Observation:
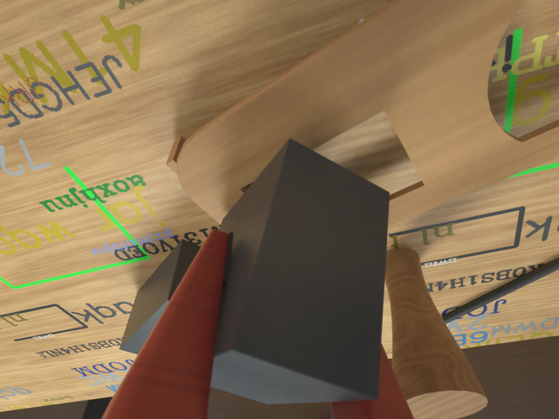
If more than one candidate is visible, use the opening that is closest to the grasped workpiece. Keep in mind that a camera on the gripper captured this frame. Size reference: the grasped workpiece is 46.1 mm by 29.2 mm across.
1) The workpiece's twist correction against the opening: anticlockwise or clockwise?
The twist correction is clockwise.
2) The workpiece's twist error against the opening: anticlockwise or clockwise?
The twist error is anticlockwise.
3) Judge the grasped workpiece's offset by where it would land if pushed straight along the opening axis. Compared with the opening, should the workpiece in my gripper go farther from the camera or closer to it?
It should go farther from the camera.
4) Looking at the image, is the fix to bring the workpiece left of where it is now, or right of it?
The fix is to bring it right.
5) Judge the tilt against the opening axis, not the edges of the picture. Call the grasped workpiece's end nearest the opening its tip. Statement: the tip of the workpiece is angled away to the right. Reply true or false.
true
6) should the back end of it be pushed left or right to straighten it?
right
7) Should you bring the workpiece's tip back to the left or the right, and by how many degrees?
The left, 13°
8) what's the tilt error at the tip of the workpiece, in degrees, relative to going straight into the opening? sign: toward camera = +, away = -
+9°
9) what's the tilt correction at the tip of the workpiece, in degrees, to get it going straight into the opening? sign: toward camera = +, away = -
-9°
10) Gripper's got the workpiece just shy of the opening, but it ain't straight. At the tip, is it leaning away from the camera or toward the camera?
Toward
